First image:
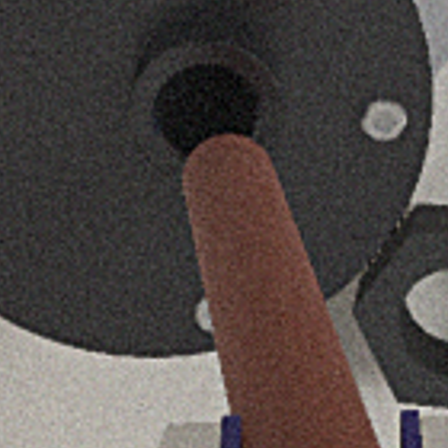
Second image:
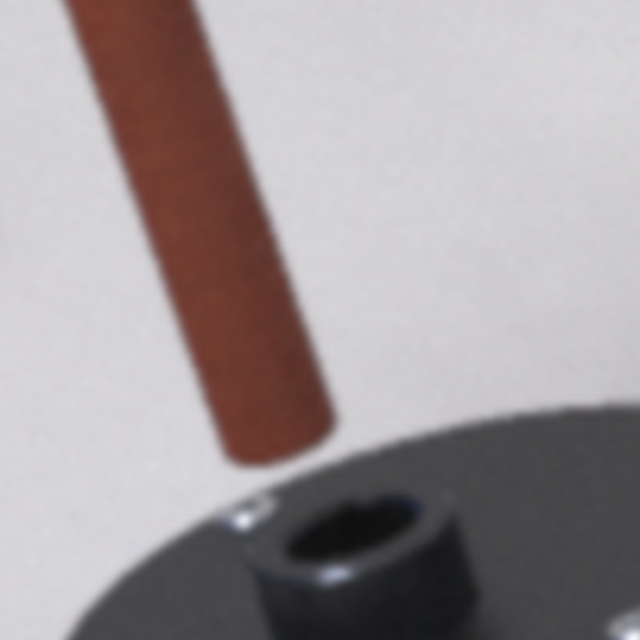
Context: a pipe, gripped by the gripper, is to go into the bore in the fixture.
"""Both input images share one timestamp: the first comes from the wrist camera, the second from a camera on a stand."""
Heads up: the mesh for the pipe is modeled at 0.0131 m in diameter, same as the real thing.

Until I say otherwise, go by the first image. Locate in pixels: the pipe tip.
[228, 179]

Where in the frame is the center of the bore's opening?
[207, 115]

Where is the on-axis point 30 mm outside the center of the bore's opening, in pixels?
[206, 200]

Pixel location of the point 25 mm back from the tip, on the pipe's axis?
[244, 234]

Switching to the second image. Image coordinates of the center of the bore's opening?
[349, 528]

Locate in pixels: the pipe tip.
[280, 434]

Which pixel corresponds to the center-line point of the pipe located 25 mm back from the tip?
[211, 235]

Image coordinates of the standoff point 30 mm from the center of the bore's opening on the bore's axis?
[274, 272]

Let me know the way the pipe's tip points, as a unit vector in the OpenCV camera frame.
[0.29, 0.83, 0.47]

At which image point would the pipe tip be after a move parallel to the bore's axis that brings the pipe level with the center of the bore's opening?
[306, 523]

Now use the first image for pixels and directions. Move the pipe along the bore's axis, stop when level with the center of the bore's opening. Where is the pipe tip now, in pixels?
[227, 149]

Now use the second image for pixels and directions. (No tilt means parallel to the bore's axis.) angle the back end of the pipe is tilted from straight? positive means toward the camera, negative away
+8°

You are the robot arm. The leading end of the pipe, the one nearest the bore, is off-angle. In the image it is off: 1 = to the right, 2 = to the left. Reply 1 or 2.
1

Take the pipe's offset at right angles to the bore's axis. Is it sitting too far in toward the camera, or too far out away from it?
Too far out away from it

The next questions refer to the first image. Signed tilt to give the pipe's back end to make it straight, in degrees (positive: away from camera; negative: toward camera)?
+7°

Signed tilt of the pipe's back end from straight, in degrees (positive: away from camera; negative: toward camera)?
-7°
